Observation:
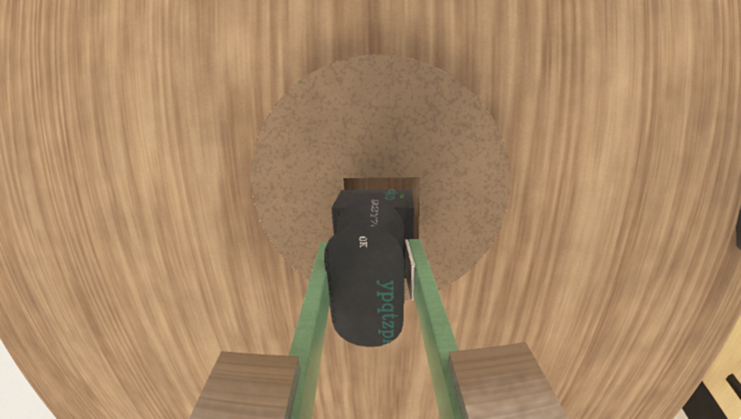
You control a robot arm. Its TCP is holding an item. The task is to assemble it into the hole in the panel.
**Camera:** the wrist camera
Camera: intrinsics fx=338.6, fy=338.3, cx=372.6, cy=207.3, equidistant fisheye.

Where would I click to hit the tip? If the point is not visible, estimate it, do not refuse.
(377, 220)

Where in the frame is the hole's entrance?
(382, 213)

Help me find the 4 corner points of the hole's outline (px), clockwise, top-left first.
(343, 178), (419, 177), (418, 245), (348, 245)

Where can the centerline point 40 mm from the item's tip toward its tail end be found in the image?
(368, 276)

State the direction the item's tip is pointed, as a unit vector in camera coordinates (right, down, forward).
[0.08, -0.36, 0.93]

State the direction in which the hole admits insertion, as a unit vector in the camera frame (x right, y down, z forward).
[0.08, -0.36, 0.93]

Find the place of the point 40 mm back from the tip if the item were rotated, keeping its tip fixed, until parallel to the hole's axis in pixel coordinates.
(368, 276)

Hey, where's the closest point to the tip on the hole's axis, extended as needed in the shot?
(381, 221)

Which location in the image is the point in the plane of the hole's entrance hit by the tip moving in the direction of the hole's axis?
(379, 213)

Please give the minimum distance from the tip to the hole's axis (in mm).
1.4 mm
